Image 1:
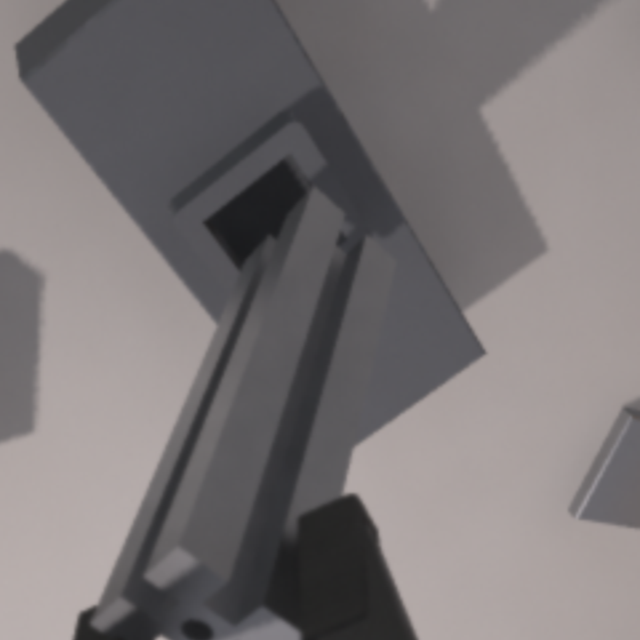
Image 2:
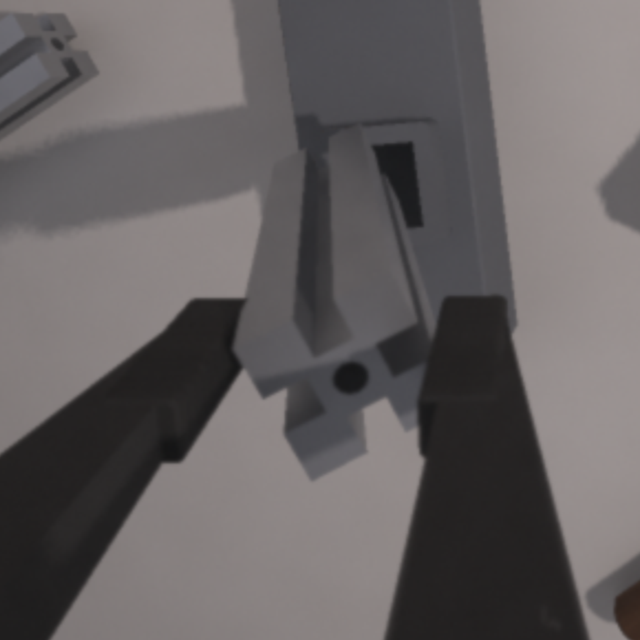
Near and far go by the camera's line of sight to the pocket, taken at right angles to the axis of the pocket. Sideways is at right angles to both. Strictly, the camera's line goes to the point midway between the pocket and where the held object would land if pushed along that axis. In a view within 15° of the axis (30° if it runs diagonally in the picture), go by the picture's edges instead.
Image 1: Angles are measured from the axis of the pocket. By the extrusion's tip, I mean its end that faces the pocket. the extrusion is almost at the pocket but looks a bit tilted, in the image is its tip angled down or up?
its tip is angled up.
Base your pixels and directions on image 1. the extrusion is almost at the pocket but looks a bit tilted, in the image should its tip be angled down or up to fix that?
its tip should be angled down.
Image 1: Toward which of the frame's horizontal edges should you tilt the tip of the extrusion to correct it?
Toward the bottom edge
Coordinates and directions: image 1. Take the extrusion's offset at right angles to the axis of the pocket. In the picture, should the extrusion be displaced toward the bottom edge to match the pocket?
No
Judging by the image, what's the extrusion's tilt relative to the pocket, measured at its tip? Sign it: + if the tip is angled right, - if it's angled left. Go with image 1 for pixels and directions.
24°
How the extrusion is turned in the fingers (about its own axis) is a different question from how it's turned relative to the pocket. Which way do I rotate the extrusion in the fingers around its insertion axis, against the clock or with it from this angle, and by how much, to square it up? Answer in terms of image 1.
With the clock, 23°
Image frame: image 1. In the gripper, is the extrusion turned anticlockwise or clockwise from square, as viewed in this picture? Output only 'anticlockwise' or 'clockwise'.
anticlockwise
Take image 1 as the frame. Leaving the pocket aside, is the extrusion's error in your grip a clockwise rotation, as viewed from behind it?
No
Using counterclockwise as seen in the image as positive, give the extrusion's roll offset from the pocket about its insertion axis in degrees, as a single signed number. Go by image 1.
17
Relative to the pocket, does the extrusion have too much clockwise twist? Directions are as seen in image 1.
No.
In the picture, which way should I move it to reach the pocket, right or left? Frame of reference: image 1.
left
